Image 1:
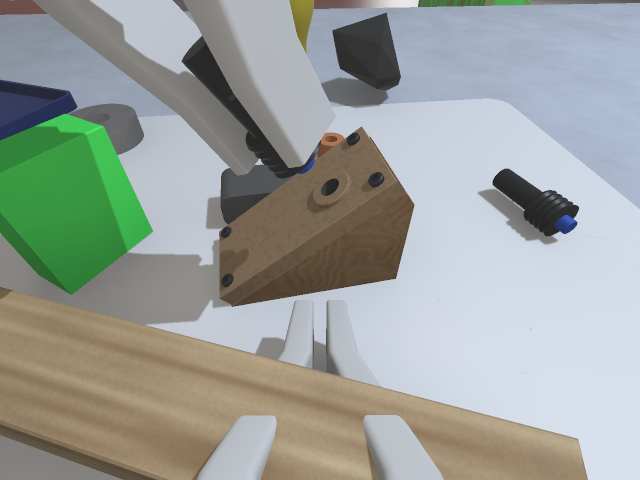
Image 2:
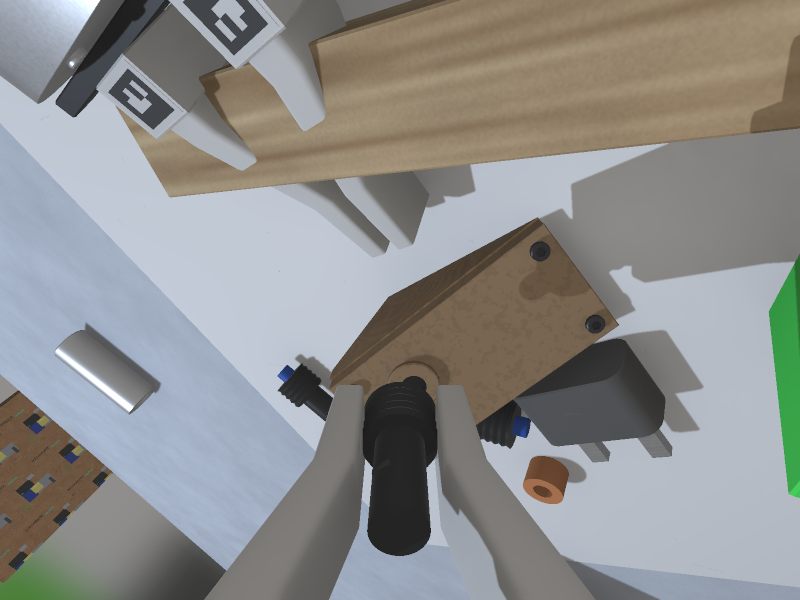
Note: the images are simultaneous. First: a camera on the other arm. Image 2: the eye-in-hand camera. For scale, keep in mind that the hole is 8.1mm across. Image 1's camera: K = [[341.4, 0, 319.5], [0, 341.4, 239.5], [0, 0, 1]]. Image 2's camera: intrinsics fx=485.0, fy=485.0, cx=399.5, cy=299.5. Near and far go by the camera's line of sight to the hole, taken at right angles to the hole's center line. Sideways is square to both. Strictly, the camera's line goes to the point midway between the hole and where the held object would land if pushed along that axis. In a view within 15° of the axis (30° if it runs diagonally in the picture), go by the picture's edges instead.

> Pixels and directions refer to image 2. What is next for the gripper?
Move the gripped fitting 4.0 mm to the right and 4.8 mm further from the camera. Then slide it straight in.
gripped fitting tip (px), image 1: (305, 165)
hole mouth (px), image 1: (329, 187)
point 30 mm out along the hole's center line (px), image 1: (278, 130)
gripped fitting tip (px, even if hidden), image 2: (400, 403)
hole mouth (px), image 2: (413, 387)
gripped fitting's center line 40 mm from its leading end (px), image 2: (399, 512)
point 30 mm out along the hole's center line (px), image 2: (416, 445)
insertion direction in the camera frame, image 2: [0.00, -0.31, 0.95]
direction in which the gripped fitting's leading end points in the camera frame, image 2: [0.01, -0.32, 0.95]
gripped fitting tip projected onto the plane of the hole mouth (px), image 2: (400, 374)
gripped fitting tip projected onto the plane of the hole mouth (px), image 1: (334, 196)

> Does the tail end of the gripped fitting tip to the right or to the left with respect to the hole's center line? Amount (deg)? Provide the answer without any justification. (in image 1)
right, 1 degree
